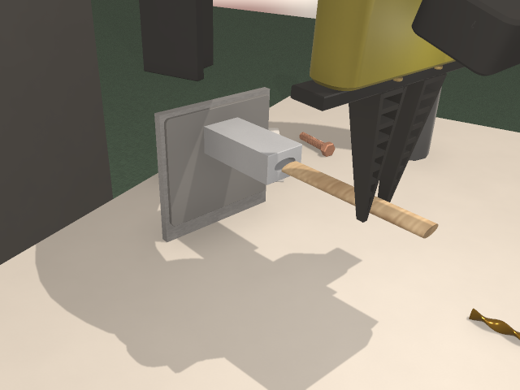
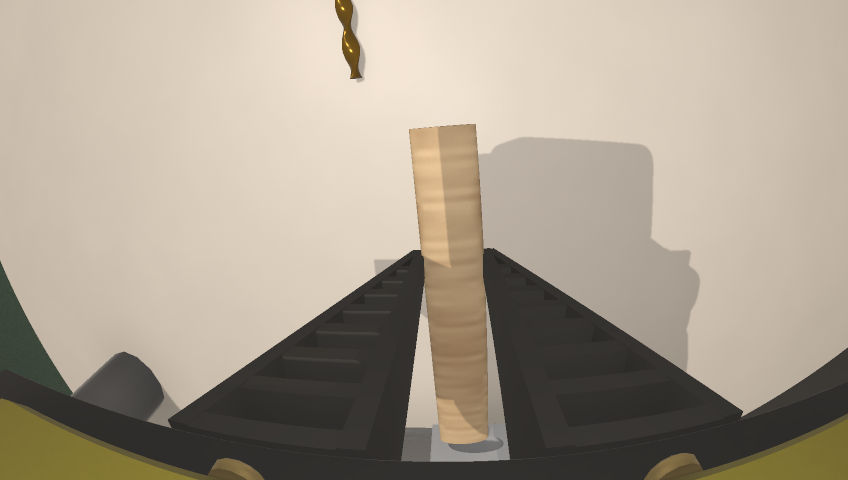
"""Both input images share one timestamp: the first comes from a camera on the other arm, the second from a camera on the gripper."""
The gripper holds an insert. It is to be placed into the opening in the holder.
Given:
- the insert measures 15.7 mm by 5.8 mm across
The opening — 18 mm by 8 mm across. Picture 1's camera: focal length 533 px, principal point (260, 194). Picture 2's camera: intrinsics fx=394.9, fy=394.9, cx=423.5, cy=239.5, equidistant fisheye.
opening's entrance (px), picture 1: (285, 164)
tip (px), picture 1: (290, 166)
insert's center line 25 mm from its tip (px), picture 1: (322, 181)
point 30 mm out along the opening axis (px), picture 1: (322, 181)
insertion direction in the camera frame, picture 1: [-0.68, -0.36, 0.64]
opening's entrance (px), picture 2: (476, 443)
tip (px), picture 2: (464, 437)
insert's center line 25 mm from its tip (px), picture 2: (461, 379)
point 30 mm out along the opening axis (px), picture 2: (480, 373)
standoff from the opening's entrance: 1 mm
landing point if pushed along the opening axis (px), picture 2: (464, 438)
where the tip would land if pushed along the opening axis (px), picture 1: (289, 166)
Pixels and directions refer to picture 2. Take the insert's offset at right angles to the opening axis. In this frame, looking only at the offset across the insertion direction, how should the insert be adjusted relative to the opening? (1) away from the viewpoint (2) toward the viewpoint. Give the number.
2
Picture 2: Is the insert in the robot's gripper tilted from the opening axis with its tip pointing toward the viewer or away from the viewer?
toward
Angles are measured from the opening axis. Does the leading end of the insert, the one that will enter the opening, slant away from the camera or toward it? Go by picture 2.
toward
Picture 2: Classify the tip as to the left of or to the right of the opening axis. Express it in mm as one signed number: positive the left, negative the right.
4
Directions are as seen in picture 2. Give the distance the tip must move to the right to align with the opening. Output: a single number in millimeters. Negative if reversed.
4
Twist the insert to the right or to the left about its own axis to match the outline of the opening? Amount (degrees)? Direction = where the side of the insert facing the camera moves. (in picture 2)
0.0°
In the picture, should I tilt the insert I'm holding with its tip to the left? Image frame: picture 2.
Yes
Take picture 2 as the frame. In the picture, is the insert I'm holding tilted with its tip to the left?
No
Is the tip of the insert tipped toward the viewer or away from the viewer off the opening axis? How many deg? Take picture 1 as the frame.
3.7° toward
